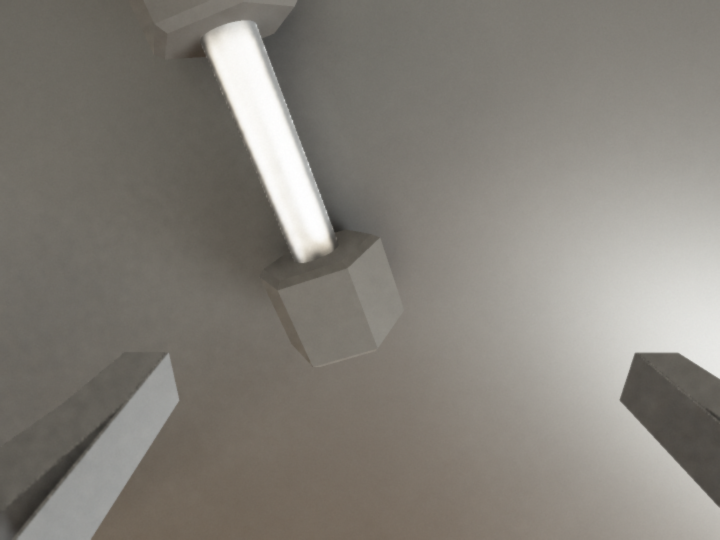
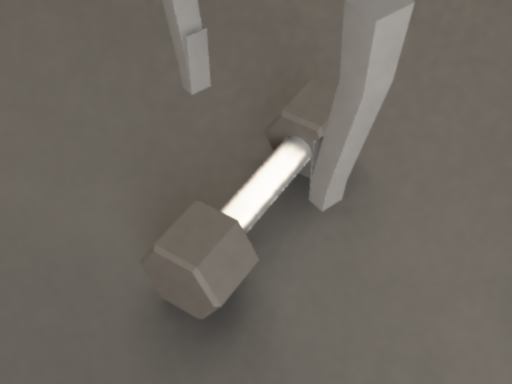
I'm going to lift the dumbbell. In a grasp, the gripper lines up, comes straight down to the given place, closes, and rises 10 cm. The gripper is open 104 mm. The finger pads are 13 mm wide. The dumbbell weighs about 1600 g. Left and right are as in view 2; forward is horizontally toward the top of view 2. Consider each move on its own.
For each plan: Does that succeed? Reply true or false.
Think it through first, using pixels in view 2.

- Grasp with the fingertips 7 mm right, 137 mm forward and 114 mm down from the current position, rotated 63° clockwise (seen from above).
Open fingertips: (237, 167) and (292, 86)
Their height above the table: 23 mm
Way in: clear.
The fingers overlap it by 11 mm from their tips.
They only catch its edge, so the first finger pushes it aside.
Answer: false

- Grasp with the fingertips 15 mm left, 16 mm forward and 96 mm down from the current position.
Open fingertips: (190, 183) and (285, 279)
Their height above the table: 40 mm
Way in: clear.
The fingers overlap it by 17 mm from their tips.
They meet a corner or a slope.
That's too steep for friction to hold.
Answer: false
